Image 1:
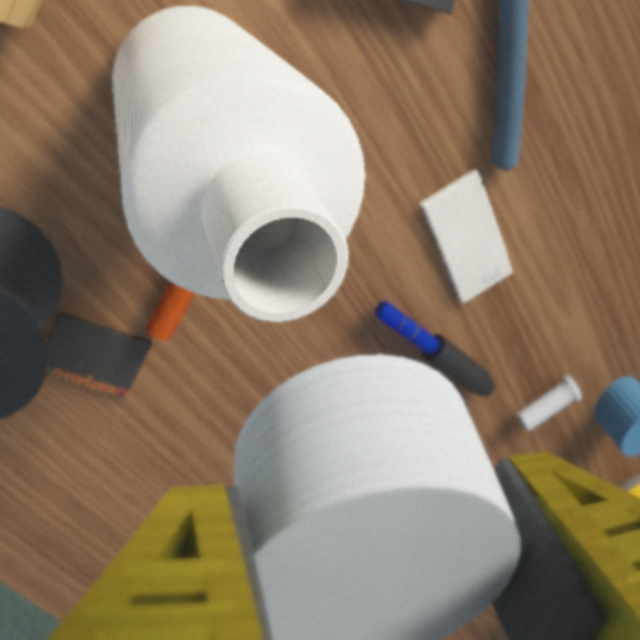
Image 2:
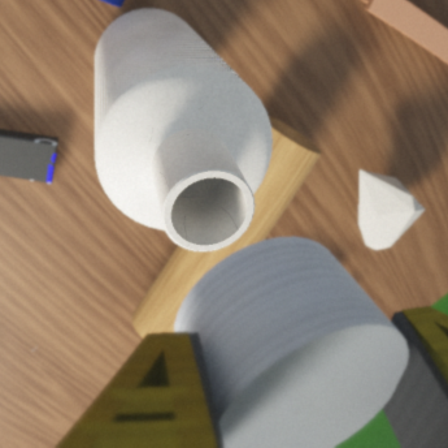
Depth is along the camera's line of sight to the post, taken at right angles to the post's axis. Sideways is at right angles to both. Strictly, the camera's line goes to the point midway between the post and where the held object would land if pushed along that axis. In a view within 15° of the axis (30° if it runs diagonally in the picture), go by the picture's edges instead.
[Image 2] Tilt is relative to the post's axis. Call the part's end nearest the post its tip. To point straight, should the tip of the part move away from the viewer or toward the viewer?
away

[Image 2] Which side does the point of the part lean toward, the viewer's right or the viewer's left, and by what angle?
The viewer's left, 7°

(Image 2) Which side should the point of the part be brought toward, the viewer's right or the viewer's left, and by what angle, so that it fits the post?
The viewer's right, 7°

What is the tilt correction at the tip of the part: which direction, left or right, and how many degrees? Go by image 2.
Right, 7°

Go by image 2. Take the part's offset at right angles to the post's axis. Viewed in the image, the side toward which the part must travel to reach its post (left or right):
Left

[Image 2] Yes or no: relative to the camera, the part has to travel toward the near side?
No

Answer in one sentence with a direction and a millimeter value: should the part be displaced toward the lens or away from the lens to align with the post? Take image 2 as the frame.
It should be displaced 3.2 mm away from the lens.
